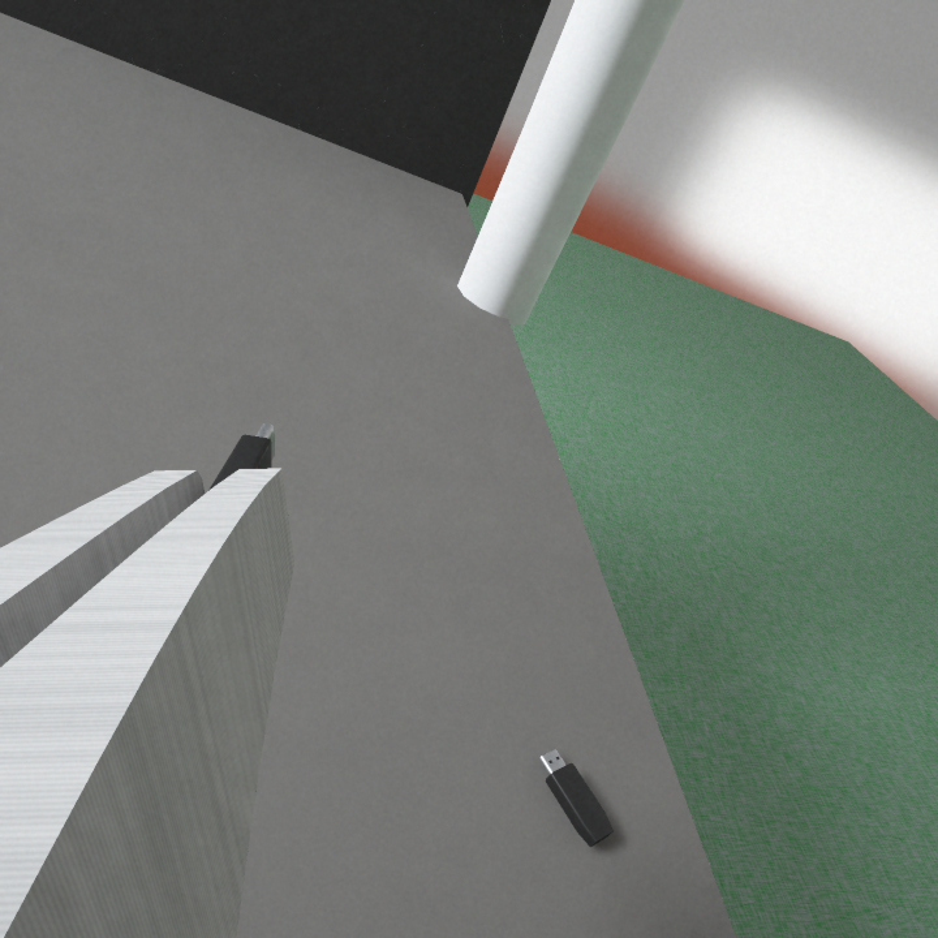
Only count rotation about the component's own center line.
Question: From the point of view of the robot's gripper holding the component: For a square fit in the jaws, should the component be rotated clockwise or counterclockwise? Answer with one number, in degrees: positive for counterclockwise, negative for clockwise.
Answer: 9

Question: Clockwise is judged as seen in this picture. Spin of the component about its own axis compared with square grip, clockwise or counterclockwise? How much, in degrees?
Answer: Clockwise, 9 deg
